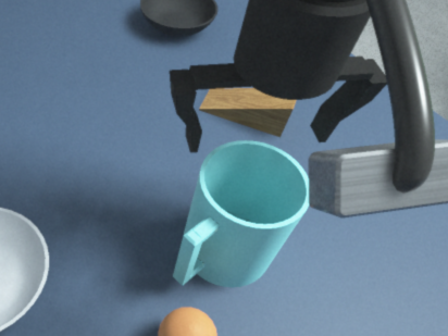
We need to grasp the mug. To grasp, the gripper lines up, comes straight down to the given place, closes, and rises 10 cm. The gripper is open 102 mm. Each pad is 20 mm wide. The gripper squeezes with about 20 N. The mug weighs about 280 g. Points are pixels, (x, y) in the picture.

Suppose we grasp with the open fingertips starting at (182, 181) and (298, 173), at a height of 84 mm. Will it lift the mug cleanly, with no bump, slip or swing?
Yes.
